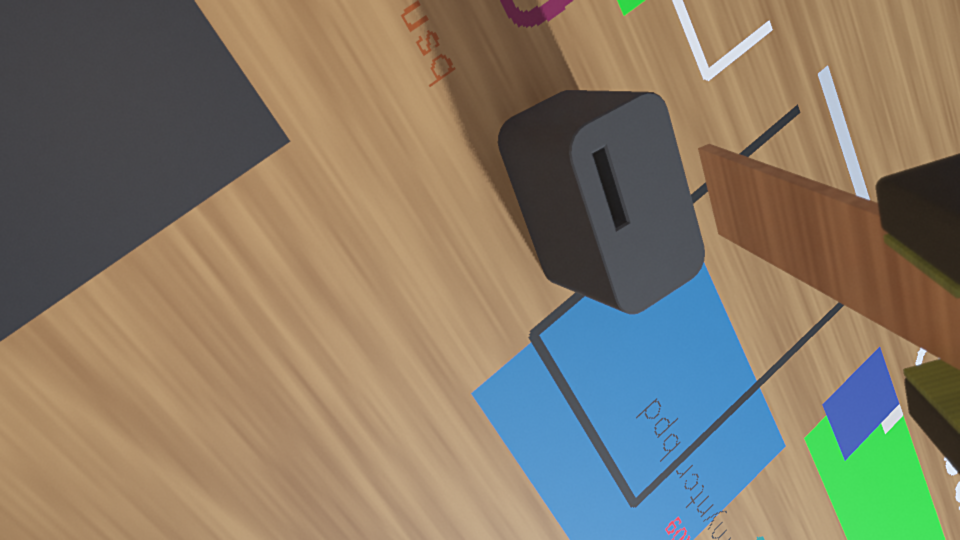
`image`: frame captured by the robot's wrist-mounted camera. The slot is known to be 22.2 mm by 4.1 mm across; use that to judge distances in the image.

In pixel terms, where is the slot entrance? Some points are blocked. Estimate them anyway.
(611, 188)
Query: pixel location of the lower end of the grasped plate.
(713, 189)
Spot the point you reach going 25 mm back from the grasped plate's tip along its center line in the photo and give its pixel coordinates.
(776, 218)
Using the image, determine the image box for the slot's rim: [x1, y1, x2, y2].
[593, 146, 628, 228]
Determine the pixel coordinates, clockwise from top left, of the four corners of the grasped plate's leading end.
(697, 148), (708, 143), (728, 229), (717, 234)
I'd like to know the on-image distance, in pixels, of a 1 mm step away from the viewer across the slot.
3.0
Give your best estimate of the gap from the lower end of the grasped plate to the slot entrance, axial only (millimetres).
38.5
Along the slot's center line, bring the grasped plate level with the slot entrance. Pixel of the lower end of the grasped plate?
(608, 171)
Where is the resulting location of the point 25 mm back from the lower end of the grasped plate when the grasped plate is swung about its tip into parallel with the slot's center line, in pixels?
(806, 205)
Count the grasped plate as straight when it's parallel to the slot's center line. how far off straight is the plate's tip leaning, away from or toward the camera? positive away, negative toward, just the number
+14°
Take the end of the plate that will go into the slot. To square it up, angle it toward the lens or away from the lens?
Toward the lens
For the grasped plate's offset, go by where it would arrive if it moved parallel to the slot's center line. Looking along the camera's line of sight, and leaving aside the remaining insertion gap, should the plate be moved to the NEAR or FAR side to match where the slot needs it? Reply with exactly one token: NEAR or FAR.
FAR
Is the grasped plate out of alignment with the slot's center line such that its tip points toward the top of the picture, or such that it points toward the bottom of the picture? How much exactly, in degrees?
8° up
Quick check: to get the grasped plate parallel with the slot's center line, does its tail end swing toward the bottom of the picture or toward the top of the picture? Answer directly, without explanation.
up
